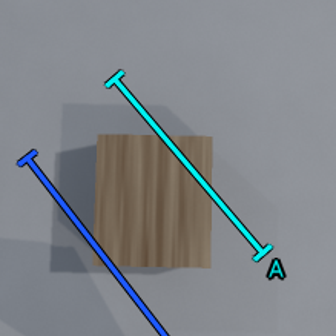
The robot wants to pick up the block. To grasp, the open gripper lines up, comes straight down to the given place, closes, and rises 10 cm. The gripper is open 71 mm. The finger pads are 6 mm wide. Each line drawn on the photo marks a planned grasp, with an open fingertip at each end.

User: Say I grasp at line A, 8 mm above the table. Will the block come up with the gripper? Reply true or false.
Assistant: false
